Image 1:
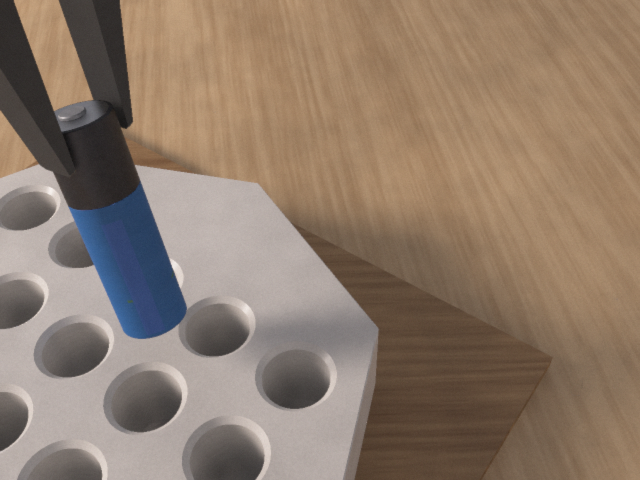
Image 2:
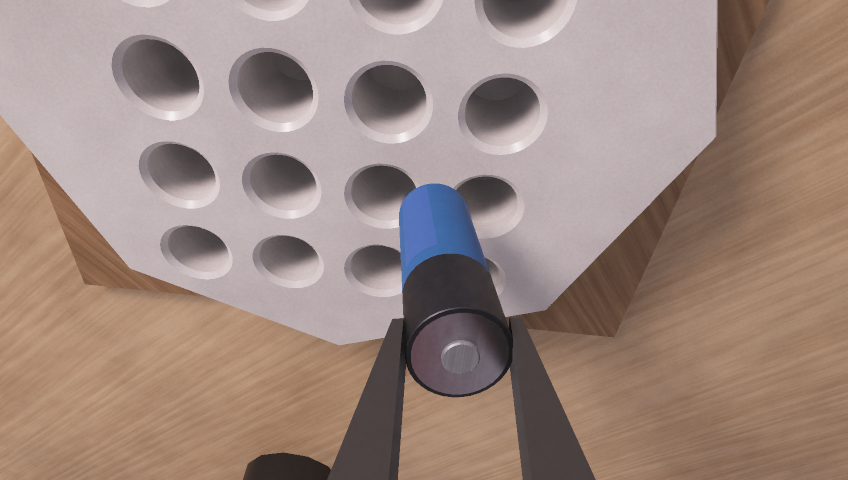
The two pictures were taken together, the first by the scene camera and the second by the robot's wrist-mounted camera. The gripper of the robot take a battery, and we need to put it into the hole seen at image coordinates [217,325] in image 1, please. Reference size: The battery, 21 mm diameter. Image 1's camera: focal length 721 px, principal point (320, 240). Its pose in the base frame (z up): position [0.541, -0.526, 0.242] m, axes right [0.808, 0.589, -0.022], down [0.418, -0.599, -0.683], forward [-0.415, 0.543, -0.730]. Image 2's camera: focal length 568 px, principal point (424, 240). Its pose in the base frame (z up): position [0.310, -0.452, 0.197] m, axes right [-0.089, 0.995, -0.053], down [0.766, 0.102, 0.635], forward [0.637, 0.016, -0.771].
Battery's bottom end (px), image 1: (154, 317)
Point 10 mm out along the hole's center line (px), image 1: (213, 307)
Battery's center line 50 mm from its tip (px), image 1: (99, 181)
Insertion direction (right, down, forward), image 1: [0.02, 0.68, 0.73]
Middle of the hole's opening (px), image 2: (484, 208)
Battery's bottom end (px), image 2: (433, 215)
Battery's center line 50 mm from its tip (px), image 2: (449, 301)
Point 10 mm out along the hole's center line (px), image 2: (485, 226)
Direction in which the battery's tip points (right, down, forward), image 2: [-0.06, -0.42, 0.91]
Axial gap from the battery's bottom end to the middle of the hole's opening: 18 mm
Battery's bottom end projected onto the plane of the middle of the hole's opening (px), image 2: (435, 183)
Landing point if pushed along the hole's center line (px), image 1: (164, 349)
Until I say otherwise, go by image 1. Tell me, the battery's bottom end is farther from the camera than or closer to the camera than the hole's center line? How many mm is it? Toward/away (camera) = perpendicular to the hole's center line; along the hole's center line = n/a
Closer, 4 mm
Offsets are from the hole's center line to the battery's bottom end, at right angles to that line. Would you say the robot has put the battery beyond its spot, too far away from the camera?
No
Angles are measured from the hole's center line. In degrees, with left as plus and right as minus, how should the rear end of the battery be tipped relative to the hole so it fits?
-4.7°
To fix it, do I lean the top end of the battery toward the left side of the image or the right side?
Right side
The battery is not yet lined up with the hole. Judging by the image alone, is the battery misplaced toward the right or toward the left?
Toward the left
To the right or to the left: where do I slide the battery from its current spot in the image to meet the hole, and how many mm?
To the right, 19 mm
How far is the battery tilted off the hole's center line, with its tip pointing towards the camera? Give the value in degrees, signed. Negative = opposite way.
15.3
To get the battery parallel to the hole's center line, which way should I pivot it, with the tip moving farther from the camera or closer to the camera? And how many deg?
Farther, 15.3 deg
